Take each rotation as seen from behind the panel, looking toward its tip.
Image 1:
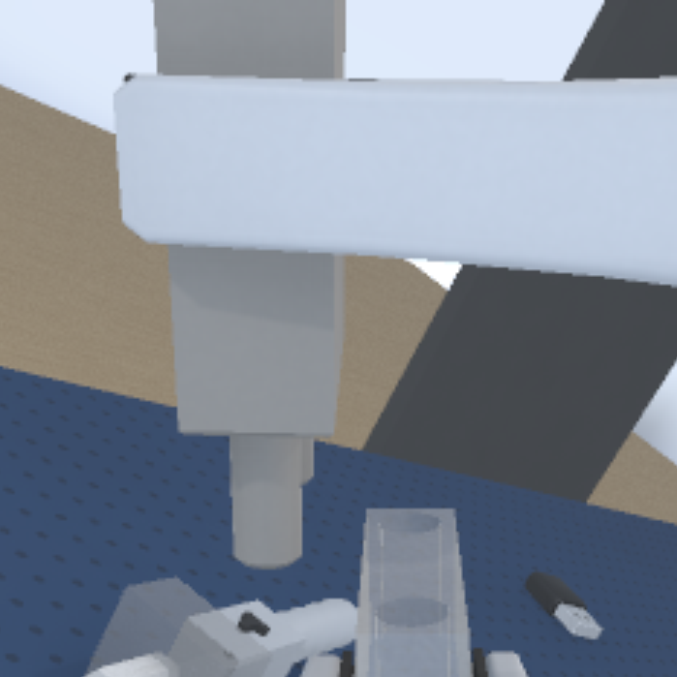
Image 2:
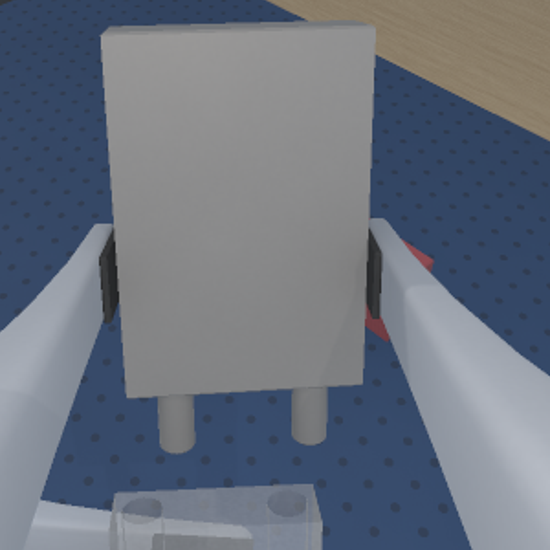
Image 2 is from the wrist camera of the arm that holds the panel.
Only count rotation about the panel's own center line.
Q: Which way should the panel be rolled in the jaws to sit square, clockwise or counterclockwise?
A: Clockwise
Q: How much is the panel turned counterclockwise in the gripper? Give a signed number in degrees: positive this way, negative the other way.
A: +5
